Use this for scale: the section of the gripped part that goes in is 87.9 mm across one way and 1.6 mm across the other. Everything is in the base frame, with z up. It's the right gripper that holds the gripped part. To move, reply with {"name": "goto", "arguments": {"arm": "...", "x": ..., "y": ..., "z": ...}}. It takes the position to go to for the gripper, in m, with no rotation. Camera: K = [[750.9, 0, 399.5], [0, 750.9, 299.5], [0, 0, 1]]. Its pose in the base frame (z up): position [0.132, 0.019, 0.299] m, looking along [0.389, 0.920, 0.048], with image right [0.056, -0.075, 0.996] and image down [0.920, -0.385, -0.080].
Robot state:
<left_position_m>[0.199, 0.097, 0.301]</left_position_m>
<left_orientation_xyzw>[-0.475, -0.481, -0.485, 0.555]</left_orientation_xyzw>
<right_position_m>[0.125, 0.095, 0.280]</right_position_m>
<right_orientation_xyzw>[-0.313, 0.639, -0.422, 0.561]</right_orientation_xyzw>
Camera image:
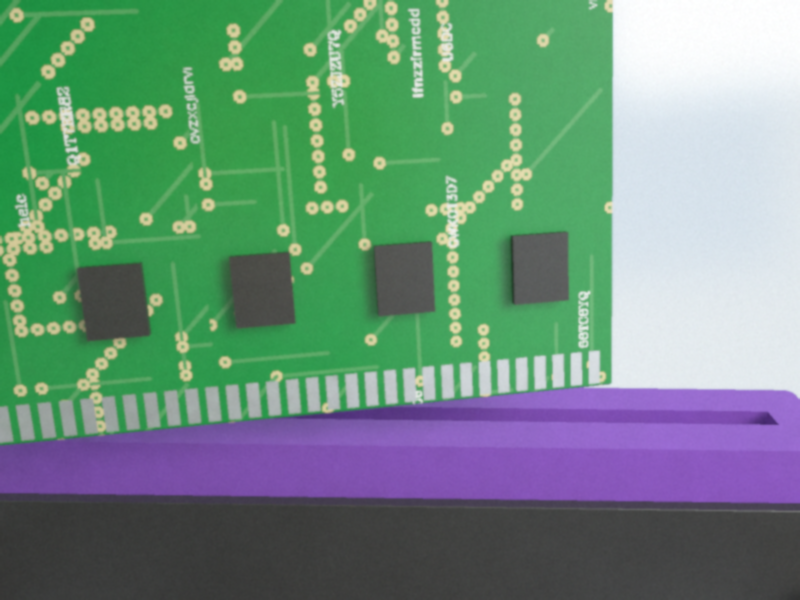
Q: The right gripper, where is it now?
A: [0.125, 0.095, 0.280]
